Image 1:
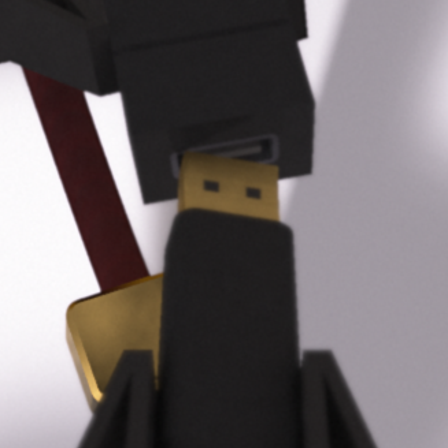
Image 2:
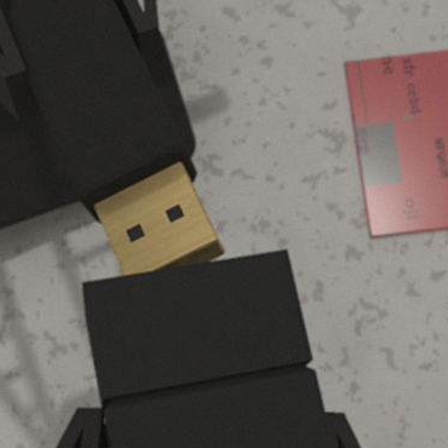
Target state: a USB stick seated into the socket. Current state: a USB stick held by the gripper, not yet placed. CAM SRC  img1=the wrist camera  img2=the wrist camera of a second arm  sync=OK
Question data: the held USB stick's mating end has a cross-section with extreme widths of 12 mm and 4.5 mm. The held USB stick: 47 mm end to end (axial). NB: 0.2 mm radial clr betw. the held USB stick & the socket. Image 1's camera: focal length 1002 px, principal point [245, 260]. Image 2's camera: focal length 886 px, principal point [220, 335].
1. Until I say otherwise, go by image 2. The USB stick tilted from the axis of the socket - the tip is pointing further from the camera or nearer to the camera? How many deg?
10° nearer
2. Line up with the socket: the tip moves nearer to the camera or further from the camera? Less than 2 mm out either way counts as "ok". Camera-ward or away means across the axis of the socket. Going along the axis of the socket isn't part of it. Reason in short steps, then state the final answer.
Image 2: tip at [177, 269], socket at [180, 285]
Image 1: tip at [228, 169], socket at [225, 156]
Let g be the gap along the axis, d the offset away from image 2's camera, and s the offset to the right in image 2
s ≈ 0.0 mm
In image 2 it looks 1.9 mm out along the axis: 0.96 g - 0.26 d = 1.9
In image 1 it looks 1.7 mm out along the axis: 0.82 g - 0.56 d + 0.12 s = 1.7
Solving: g = 1.9 mm, d = -0.2 mm
=> ok
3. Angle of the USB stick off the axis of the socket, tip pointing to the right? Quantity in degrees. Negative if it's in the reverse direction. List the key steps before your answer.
Tip at [177, 269]
30 mm back along its center line: [92, 81]
If it were straight, that would be at [131, 45]
The difference has a component of 46.6 px to the left
At about 7.75 px/mm, that's 46.6 / 7.75 = 6.0 mm
Its rear end leans asin(6.0 / 30) = 12° that way, so its tip points to the right
=> 12
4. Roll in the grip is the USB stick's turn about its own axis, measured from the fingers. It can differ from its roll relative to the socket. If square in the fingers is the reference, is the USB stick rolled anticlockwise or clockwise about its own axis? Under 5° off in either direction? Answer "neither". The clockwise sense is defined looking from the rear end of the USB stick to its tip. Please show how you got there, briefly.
Across its tip, its midline runs from [133, 291] to [222, 247]
Square in the fingers, that would run from [130, 287] to [223, 252]
So it's rolled about 13° clockwise
=> clockwise
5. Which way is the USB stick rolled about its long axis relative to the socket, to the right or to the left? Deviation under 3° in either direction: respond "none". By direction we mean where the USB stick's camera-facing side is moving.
left
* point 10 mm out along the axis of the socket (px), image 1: [240, 221]
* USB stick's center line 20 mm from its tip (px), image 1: [228, 292]
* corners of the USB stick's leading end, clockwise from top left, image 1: [185, 149], [278, 165], [269, 189], [178, 173]
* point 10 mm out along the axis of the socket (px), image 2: [164, 207]
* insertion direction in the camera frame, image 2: [0.20, 0.96, -0.20]
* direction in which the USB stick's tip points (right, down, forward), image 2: [0.39, 0.85, -0.35]
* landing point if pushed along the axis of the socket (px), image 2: [180, 285]
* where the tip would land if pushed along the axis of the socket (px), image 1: [225, 156]
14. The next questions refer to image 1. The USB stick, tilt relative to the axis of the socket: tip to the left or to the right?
right
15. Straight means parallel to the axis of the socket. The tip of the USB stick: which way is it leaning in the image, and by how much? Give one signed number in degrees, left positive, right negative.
-9°
